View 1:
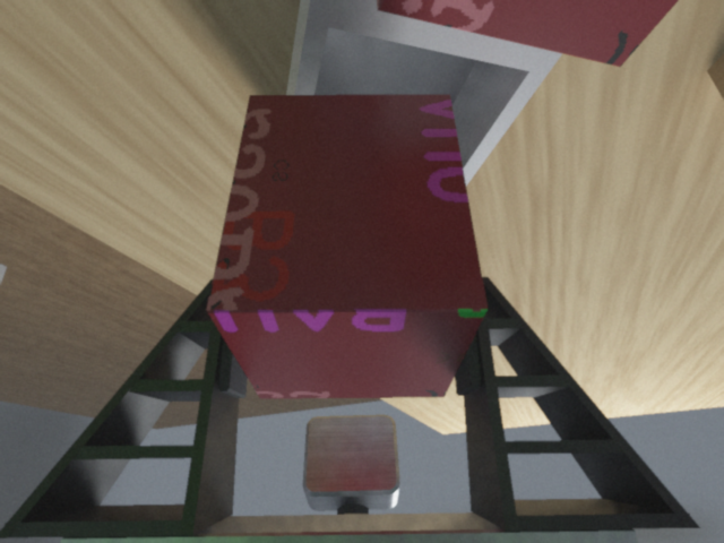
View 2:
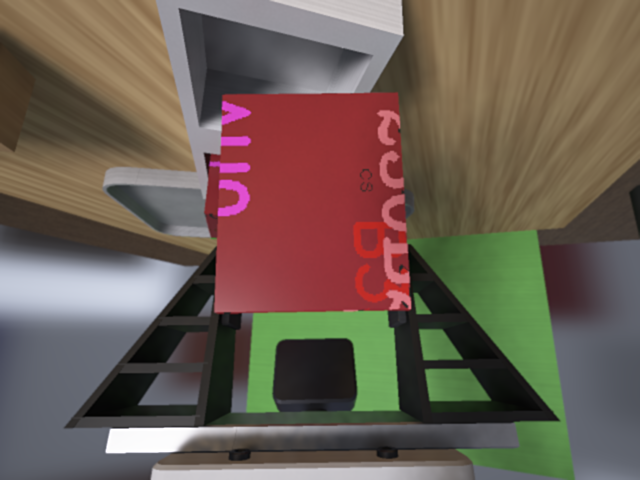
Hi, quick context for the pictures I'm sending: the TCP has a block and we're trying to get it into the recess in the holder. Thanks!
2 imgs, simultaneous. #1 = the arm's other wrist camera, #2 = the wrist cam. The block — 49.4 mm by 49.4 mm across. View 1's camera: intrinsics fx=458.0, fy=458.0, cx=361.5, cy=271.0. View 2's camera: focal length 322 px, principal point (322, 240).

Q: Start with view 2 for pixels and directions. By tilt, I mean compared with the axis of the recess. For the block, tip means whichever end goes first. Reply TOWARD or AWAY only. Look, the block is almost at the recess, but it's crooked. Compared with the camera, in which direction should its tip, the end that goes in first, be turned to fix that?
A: AWAY

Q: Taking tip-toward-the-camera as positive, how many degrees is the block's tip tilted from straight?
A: 5 degrees

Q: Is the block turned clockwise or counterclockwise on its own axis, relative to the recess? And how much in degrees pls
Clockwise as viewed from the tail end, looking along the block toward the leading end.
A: 15 degrees counterclockwise

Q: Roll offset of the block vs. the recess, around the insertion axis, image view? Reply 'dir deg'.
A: ccw 15

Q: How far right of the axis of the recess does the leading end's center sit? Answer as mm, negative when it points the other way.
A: 15

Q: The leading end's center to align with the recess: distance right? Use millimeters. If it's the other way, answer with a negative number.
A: -15

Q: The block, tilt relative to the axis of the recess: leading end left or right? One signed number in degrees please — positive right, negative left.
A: -3
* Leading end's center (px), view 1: (351, 167)
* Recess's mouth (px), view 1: (399, 129)
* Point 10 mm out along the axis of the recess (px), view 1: (402, 153)
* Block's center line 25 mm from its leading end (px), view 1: (351, 235)
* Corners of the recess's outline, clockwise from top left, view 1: (328, 27), (529, 71), (445, 194), (297, 174)
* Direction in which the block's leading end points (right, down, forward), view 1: [-0.01, -0.84, 0.54]
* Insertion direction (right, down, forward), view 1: [-0.04, -0.88, 0.47]
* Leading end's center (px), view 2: (312, 135)
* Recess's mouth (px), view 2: (272, 97)
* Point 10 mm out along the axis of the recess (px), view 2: (270, 120)
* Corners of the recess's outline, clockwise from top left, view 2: (178, 7), (373, 55), (325, 147), (199, 127)
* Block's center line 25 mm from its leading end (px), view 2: (313, 202)
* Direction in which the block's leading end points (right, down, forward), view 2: [-0.02, -0.99, 0.17]
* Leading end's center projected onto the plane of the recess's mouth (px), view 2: (313, 99)
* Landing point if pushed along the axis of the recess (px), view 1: (350, 129)
